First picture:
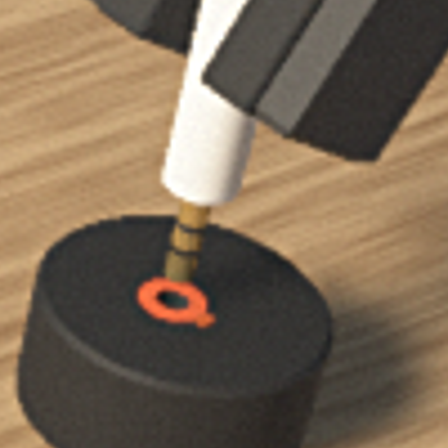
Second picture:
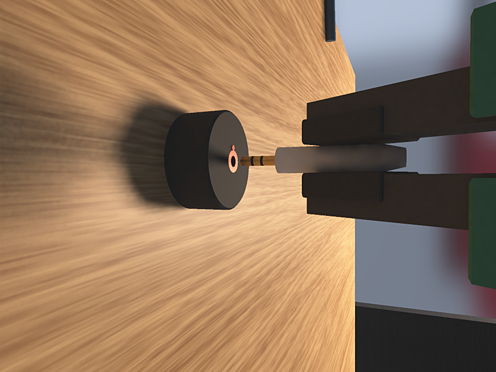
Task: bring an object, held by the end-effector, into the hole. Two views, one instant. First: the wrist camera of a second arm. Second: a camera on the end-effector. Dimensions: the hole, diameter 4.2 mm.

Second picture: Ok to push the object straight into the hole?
Yes. It's lined up and straight, so guide it straight in.
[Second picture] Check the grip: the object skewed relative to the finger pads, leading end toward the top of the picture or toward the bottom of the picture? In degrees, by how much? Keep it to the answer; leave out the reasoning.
0.0°
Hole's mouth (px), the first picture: (172, 300)
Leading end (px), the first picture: (178, 277)
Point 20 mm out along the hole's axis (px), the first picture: (206, 163)
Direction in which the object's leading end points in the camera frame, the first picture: [-0.06, 0.80, 0.59]
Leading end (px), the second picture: (241, 161)
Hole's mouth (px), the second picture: (233, 161)
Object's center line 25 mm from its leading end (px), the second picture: (310, 159)
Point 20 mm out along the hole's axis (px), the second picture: (286, 160)
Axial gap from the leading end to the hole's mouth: 3.3 mm
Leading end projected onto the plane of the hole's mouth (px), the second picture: (233, 161)
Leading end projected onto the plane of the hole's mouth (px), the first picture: (172, 299)
